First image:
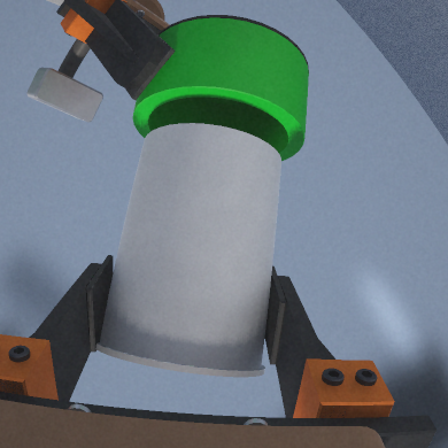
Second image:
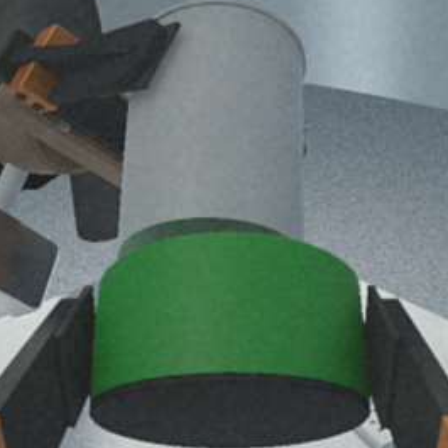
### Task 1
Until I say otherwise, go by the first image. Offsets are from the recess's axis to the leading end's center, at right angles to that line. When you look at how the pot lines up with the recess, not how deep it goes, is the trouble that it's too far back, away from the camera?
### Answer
No
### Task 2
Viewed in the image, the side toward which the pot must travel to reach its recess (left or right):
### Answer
Right
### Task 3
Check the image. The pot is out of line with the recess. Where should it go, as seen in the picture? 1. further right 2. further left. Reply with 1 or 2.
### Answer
1
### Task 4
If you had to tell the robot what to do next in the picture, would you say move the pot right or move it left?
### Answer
I'd say move it right.
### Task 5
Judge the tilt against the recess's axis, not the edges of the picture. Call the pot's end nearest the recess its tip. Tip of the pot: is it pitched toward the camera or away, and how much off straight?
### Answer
Toward, 2°
